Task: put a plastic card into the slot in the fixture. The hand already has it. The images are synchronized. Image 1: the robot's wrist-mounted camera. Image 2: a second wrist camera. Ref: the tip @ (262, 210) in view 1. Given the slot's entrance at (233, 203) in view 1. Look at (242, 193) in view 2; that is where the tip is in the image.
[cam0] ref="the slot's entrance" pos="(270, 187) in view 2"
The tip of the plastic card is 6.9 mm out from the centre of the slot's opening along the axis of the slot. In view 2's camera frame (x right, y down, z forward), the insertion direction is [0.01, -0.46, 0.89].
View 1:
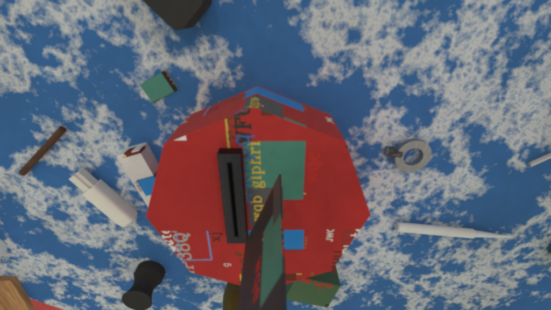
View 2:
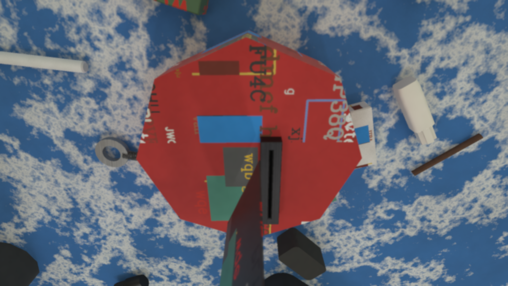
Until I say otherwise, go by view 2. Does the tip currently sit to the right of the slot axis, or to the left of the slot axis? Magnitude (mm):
18 mm left

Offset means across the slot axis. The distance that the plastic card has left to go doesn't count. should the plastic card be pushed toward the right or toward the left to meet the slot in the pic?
toward the right

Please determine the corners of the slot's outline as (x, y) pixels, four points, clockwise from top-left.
(269, 151), (272, 151), (271, 218), (268, 218)

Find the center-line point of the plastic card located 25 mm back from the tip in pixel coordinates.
(240, 222)

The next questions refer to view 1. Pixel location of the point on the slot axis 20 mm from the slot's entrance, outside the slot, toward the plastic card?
(228, 225)

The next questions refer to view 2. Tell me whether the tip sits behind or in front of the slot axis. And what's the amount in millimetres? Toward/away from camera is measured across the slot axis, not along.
0 mm

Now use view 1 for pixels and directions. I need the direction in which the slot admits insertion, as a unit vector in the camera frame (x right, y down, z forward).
[-0.01, -0.46, 0.89]

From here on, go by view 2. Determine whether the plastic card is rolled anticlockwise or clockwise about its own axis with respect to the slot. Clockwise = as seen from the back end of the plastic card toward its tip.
Clockwise

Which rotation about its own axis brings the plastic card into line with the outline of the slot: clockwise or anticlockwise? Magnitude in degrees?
23° anticlockwise

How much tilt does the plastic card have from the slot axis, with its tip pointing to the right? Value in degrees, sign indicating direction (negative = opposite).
0

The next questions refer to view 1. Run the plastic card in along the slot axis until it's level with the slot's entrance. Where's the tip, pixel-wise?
(262, 203)

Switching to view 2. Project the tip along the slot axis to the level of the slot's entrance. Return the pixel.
(243, 187)

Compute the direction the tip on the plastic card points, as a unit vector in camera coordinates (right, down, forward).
[0.01, -0.46, 0.89]

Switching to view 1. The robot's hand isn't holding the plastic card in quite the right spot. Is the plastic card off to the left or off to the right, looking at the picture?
It's off to the right.

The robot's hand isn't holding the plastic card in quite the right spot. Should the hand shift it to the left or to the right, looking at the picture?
It should shift it to the left.
